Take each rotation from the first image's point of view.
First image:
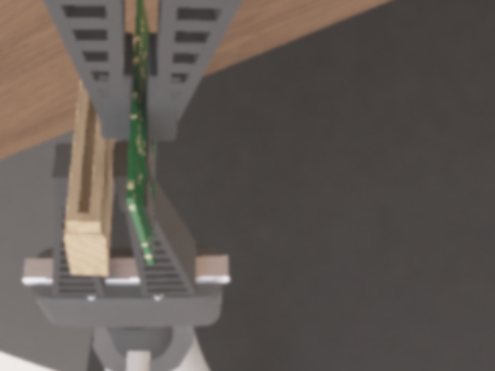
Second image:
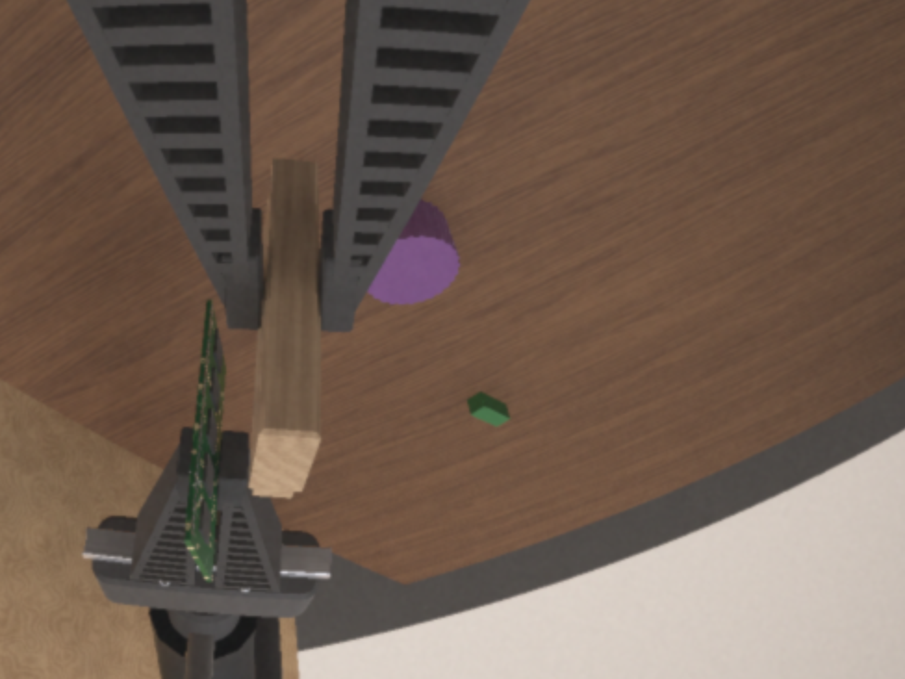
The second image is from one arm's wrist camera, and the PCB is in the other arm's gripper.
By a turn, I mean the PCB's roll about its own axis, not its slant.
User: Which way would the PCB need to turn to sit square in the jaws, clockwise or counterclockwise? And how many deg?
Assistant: 1 degree counterclockwise

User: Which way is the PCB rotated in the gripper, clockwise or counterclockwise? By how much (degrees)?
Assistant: 1 degree clockwise
